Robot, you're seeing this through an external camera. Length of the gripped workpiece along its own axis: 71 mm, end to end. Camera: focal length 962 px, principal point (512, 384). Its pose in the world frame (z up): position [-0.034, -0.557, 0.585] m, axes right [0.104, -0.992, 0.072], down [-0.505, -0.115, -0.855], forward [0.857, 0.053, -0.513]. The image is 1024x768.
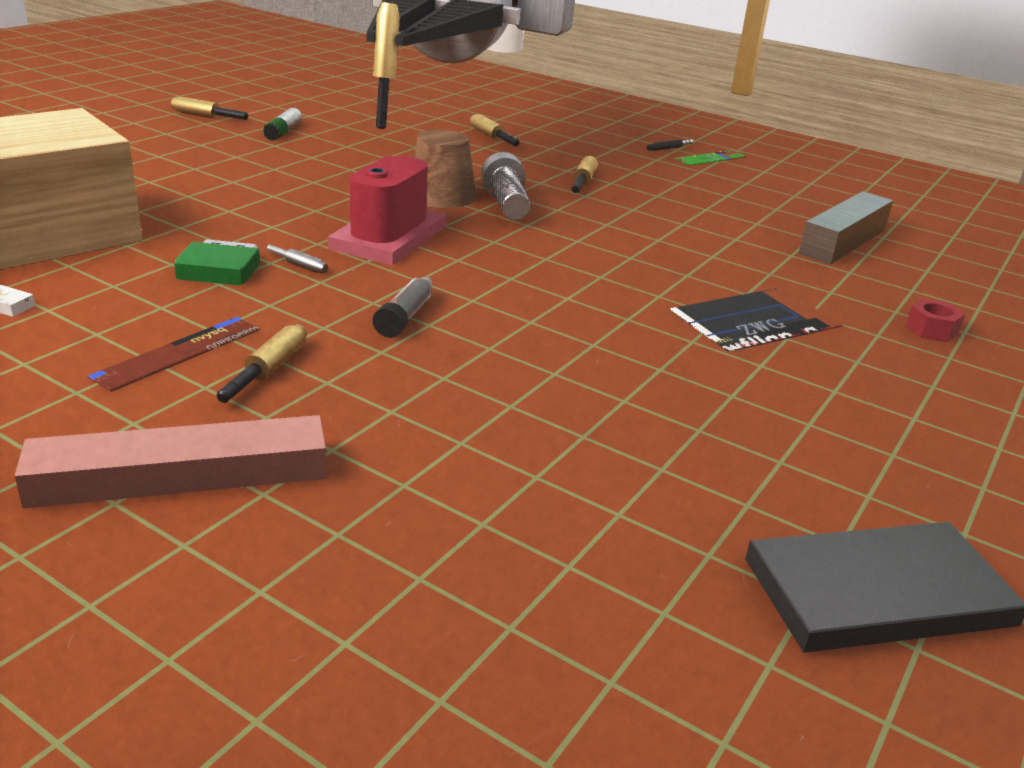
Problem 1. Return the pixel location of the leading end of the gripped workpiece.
(380, 128)
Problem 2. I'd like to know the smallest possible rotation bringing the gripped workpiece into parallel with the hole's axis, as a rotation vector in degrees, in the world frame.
[-2, -10, 0]
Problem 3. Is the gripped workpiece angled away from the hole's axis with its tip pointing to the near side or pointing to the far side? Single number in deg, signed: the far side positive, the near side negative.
-9.6
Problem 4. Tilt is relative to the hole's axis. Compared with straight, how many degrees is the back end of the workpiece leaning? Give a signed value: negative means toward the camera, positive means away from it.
+9.6°
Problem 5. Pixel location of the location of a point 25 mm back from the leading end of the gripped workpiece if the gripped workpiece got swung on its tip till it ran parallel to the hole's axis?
(380, 86)
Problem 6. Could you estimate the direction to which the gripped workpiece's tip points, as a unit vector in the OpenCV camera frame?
[-0.12, 0.93, 0.35]
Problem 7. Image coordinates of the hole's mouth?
(377, 170)
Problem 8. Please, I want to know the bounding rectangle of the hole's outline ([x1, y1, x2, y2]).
[371, 168, 382, 172]
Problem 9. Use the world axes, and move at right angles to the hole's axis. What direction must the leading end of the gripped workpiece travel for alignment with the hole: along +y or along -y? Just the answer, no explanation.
+y
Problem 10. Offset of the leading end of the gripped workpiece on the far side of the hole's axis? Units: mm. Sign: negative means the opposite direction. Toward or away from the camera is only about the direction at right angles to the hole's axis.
2.9
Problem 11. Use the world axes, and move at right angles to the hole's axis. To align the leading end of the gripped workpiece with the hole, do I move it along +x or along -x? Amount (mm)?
3.3 mm -x
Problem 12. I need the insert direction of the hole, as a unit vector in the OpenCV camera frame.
[-0.07, 0.86, 0.51]
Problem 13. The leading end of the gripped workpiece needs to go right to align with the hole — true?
no
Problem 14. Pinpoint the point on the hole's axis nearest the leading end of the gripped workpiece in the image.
(377, 129)
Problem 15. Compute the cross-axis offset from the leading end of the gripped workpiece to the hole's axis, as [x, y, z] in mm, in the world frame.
[-3.3, 1.5, 0.0]
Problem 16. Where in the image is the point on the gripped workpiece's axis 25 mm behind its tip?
(383, 85)
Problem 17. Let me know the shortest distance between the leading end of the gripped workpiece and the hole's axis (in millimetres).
3.6
